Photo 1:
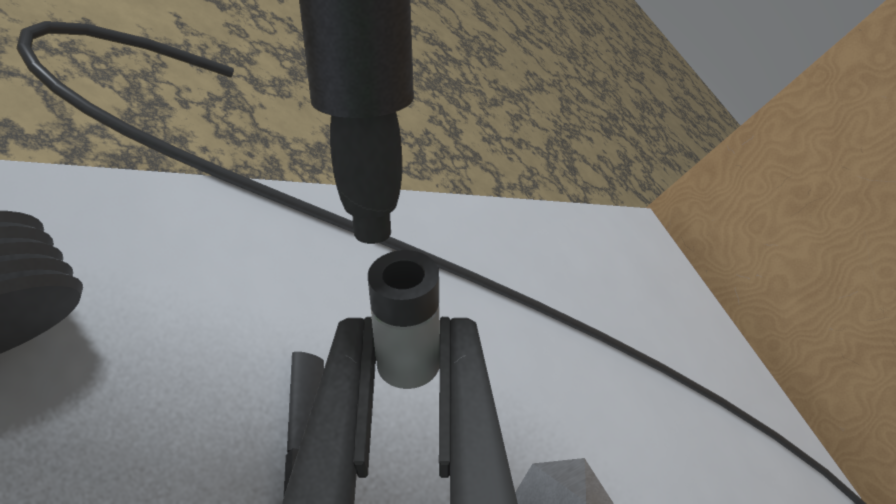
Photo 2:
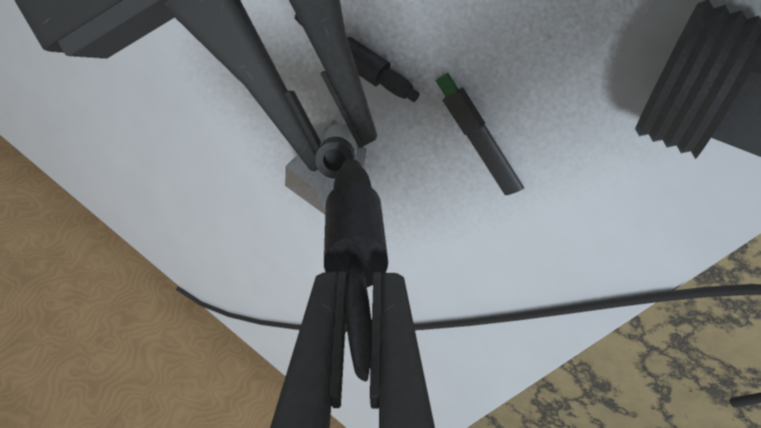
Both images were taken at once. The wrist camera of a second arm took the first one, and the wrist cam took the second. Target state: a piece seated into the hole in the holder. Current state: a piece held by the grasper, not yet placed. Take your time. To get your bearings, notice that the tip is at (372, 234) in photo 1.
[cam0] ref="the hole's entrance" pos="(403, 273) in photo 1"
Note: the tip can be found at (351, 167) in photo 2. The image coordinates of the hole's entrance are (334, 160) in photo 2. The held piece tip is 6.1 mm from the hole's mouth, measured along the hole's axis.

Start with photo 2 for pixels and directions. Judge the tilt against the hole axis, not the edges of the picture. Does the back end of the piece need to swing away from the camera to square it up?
No
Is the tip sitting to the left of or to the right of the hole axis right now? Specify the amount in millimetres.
right, 5.5 mm
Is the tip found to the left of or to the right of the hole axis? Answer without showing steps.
right
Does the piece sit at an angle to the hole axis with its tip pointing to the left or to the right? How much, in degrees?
left, 7°
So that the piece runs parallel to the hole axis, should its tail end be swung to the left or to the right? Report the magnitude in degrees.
left, 7°
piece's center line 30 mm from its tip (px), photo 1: (359, 51)
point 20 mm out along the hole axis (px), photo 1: (397, 175)
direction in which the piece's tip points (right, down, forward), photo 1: [0.01, 0.84, 0.54]
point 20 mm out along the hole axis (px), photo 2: (327, 182)
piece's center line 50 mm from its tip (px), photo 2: (356, 264)
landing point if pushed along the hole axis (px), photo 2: (352, 161)
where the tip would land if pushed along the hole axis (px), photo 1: (375, 261)
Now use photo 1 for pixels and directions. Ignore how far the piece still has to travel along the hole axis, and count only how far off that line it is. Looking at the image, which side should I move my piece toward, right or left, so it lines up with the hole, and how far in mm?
Right, 4.5 mm
